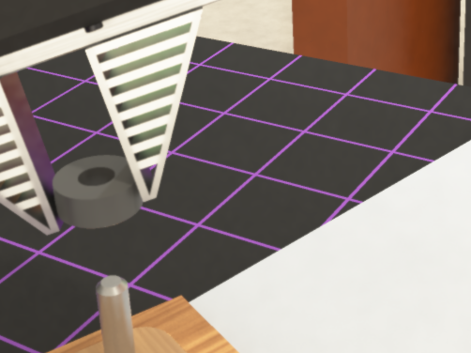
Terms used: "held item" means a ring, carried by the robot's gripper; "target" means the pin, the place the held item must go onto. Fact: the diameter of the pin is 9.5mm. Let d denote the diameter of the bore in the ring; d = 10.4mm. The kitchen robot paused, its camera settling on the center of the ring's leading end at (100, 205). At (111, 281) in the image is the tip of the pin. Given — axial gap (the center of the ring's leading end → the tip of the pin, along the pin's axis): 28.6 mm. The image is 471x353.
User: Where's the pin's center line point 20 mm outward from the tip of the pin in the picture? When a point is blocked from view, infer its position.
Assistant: (103, 223)
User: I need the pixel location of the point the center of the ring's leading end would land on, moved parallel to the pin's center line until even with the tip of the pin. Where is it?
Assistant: (110, 289)
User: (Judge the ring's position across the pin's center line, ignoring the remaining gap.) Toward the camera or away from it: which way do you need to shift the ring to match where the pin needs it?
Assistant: Away
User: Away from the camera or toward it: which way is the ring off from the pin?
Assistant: toward
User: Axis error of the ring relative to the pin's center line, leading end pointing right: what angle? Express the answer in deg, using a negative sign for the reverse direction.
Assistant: 1
